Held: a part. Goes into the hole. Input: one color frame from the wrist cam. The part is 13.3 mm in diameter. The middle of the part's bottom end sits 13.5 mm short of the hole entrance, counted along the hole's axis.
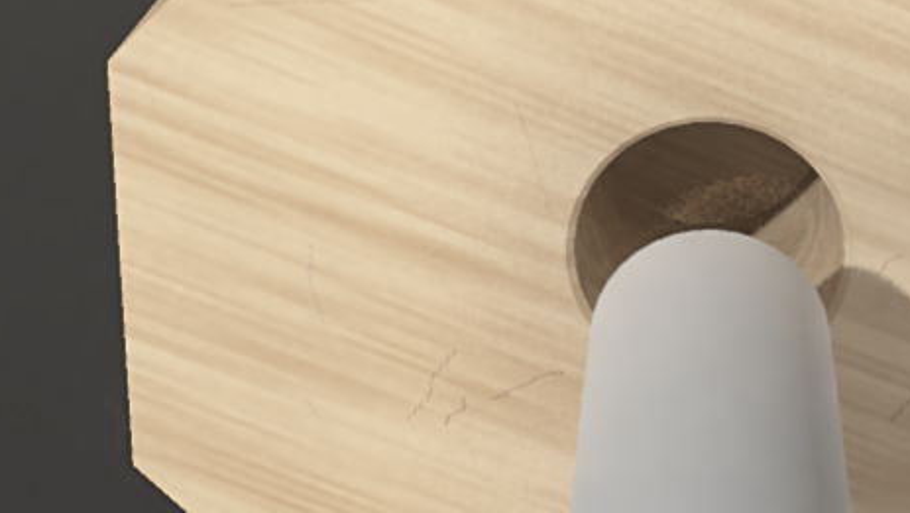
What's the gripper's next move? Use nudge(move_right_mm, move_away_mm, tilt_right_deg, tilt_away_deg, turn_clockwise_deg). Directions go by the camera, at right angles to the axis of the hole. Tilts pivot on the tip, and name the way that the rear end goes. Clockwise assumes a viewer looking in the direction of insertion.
nudge(0.0, 0.7, 0, 0, 0)

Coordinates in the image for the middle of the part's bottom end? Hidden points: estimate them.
[709, 334]

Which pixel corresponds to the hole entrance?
[709, 252]

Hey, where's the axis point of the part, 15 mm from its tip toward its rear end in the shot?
[709, 460]

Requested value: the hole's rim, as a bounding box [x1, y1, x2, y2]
[573, 124, 845, 377]

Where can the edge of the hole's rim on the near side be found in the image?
[708, 124]

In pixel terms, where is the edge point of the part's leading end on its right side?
[816, 334]

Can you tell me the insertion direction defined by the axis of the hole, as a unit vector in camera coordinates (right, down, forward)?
[0.03, -0.26, 0.97]

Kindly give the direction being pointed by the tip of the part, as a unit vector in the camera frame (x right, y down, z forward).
[0.03, -0.26, 0.97]

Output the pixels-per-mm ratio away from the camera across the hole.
15.1

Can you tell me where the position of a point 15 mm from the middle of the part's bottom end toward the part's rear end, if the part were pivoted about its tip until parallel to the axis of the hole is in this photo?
[709, 460]

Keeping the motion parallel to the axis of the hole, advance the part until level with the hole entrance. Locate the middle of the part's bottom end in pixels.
[709, 242]

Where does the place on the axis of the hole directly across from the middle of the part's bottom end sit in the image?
[709, 345]
